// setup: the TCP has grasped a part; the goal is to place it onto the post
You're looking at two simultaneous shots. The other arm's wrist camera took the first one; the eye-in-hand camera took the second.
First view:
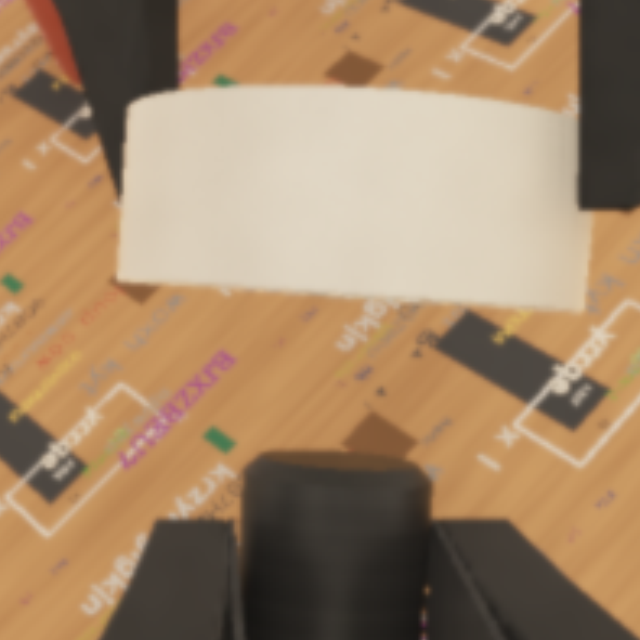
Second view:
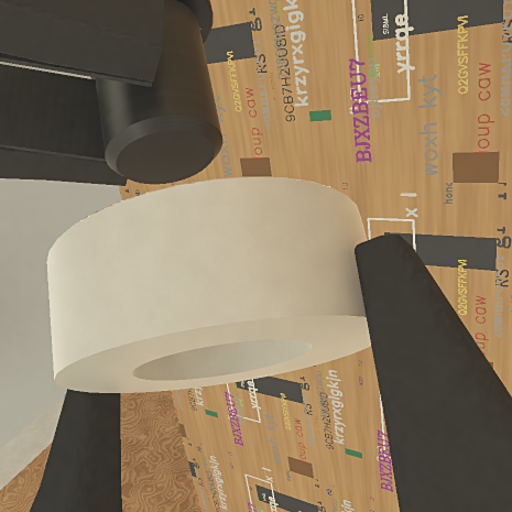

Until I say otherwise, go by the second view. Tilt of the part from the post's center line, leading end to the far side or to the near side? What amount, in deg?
near side, 1°
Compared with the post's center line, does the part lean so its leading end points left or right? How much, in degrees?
right, 1°
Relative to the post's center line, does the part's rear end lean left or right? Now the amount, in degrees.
left, 1°
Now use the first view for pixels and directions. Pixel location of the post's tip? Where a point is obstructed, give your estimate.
(338, 459)
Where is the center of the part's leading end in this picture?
(345, 296)
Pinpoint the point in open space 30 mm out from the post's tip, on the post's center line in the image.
(354, 209)
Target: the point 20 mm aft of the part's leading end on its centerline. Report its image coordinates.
(358, 132)
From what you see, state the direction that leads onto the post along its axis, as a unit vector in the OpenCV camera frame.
[-0.06, 1.00, 0.08]
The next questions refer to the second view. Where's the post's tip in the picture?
(165, 159)
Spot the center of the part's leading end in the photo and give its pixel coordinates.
(203, 251)
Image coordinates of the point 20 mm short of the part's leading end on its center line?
(221, 359)
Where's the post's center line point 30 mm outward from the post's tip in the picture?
(190, 307)
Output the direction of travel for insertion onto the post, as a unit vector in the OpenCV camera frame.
[-0.15, -0.93, 0.35]
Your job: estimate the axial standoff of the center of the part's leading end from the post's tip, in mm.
19.6 mm
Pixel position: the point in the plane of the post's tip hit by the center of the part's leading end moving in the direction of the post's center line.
(187, 159)
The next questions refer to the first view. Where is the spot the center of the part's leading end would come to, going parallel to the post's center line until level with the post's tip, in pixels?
(335, 454)
